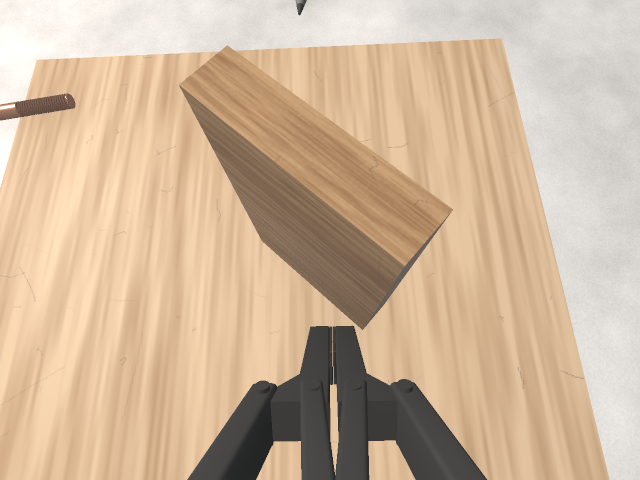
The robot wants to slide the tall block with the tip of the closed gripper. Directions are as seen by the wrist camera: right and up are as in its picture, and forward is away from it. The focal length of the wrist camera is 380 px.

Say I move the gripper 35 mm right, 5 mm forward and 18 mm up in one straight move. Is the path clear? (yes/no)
no

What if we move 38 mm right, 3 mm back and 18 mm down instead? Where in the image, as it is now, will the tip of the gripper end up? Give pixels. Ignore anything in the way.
(426, 386)
